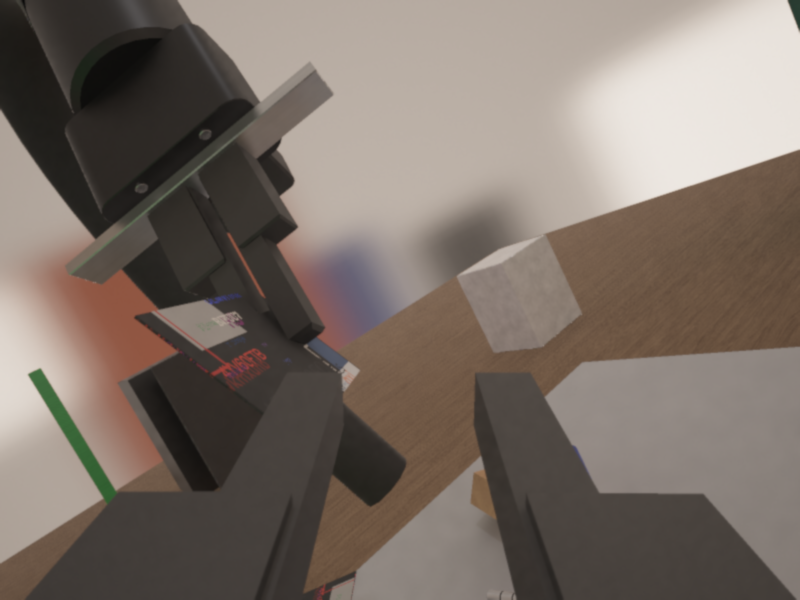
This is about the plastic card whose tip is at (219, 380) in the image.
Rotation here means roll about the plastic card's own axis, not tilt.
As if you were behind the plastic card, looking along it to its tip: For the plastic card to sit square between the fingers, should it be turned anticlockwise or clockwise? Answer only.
Anticlockwise

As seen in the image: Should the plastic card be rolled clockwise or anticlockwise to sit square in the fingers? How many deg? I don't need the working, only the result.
16.6° clockwise
